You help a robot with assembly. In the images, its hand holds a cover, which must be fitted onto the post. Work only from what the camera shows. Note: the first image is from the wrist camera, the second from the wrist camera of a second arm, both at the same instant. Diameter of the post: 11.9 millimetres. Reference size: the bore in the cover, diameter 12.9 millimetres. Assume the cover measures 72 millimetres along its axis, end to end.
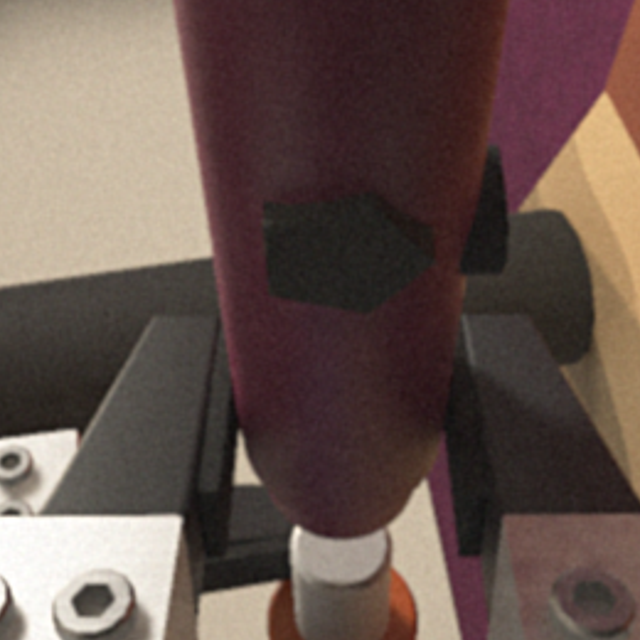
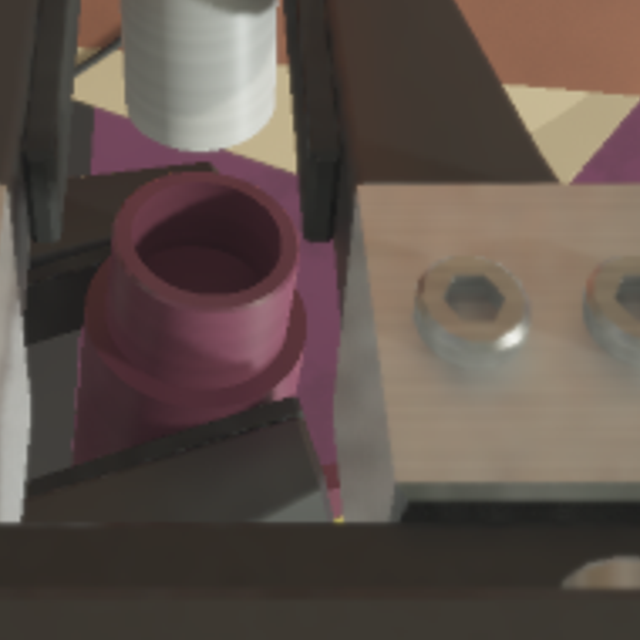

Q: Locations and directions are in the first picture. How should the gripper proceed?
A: Tilt the cover's rear end 6° away from the camera, pivoting on its leading end. Then push it straight on.
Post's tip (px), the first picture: (341, 542)
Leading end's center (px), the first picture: (341, 468)
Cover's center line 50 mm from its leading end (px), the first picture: (341, 133)
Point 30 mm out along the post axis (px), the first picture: (340, 384)
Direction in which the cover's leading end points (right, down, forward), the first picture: [0.01, 0.63, 0.78]
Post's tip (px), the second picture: (200, 105)
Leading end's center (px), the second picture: (206, 236)
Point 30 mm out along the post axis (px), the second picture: (203, 355)
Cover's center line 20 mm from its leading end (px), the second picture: (185, 392)
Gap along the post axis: 14.8 mm
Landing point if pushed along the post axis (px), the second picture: (205, 104)
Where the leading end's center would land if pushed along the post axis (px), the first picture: (341, 539)

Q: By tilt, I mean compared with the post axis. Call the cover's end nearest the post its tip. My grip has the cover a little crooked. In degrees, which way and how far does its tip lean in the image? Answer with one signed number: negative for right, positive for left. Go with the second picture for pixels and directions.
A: -6°

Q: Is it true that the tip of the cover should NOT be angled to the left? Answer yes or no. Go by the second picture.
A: no
